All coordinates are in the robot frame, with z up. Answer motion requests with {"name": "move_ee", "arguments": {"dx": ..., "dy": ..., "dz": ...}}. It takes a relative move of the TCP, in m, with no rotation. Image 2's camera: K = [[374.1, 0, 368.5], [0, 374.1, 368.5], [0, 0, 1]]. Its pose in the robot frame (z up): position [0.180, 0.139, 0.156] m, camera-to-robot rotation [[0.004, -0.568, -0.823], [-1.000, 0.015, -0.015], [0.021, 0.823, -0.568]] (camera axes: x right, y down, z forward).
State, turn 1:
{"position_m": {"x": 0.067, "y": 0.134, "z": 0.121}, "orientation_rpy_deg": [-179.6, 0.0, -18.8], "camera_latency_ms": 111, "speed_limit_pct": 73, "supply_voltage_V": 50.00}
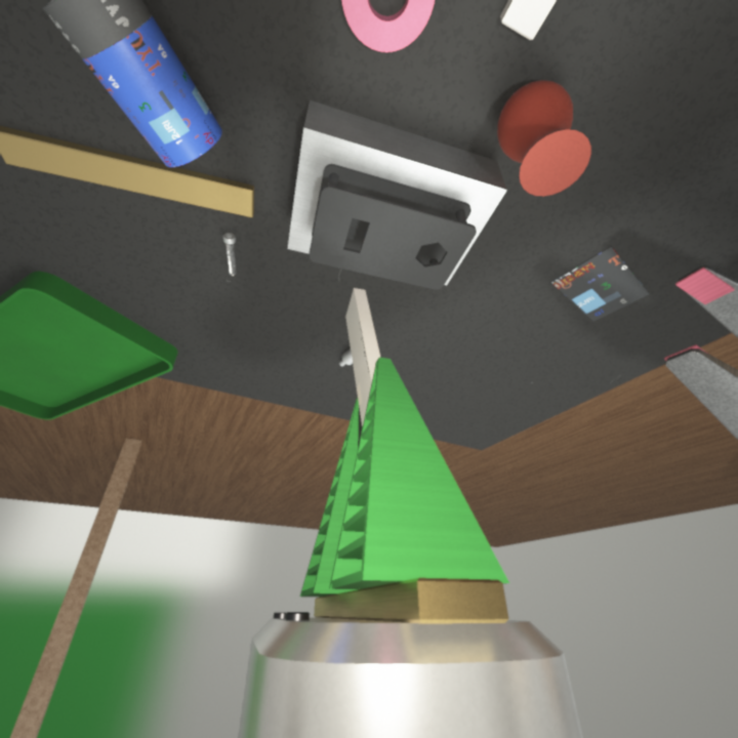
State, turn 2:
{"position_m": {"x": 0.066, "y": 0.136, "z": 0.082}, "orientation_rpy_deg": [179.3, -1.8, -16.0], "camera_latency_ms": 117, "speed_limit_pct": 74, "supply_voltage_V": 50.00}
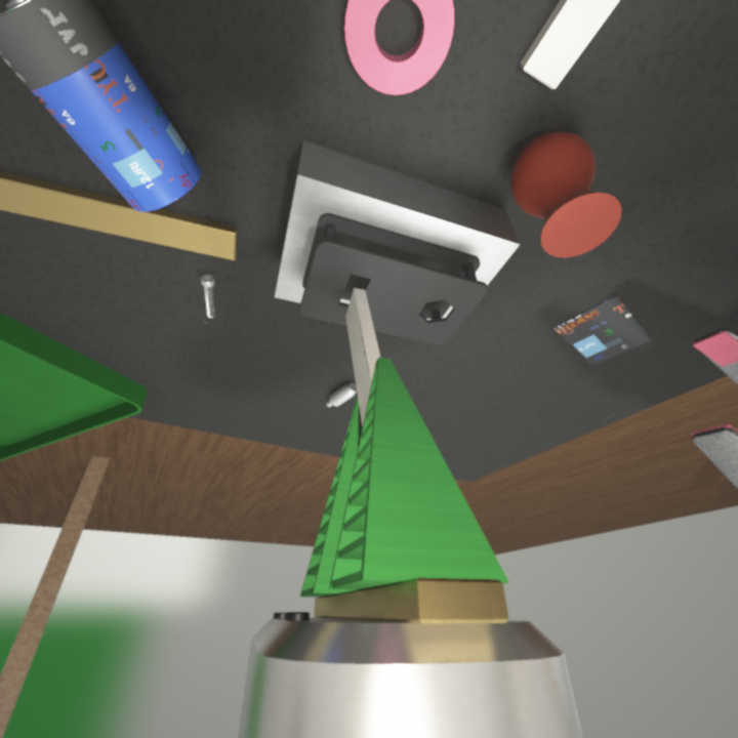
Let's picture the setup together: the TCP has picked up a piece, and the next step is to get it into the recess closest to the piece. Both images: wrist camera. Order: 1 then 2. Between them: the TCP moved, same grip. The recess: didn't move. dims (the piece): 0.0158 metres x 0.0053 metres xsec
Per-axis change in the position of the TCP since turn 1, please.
{"x": -0.001, "y": 0.002, "z": -0.039}
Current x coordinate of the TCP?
0.066
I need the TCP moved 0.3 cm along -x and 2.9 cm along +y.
{"name": "move_ee", "arguments": {"dx": -0.003, "dy": 0.029, "dz": 0.000}}
